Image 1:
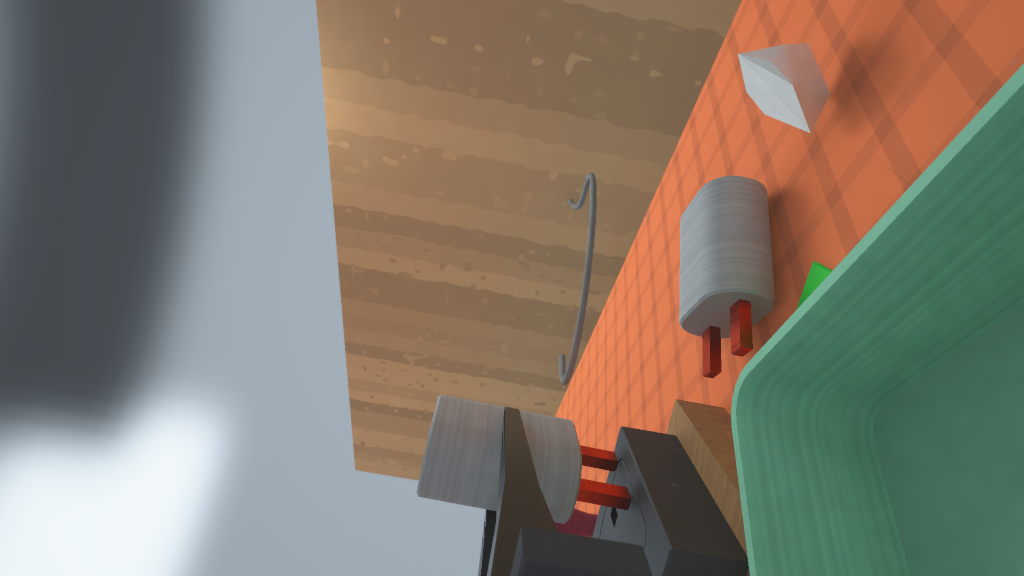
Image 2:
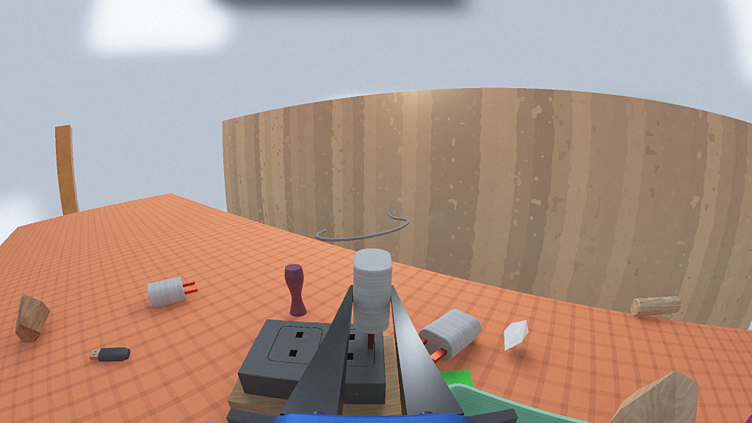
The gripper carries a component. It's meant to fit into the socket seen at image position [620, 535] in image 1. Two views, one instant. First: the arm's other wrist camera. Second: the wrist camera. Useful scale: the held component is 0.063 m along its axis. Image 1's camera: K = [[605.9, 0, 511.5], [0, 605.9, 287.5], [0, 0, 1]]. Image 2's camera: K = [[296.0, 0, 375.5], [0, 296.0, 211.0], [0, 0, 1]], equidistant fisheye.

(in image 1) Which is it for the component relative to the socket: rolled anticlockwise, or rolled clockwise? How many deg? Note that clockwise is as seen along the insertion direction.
0°
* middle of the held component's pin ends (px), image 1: [621, 479]
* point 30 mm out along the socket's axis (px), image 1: [526, 520]
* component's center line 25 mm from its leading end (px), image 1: [546, 464]
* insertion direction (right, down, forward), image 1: [0.98, 0.18, 0.06]
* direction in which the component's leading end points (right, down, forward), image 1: [0.98, 0.21, 0.06]
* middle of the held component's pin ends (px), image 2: [370, 337]
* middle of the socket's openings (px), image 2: [350, 346]
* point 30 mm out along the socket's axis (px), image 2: [348, 311]
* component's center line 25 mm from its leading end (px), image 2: [371, 309]
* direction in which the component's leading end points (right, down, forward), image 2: [-0.03, 0.97, 0.23]
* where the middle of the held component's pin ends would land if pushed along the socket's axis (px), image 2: [370, 338]
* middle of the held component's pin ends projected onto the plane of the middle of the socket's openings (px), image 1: [624, 479]

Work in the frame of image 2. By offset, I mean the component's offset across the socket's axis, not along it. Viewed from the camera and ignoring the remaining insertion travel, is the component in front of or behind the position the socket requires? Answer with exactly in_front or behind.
behind

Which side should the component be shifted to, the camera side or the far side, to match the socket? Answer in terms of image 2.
The camera side, 8.6 mm.

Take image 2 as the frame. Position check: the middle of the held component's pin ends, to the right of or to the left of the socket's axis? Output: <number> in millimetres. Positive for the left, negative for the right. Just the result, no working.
-14.6
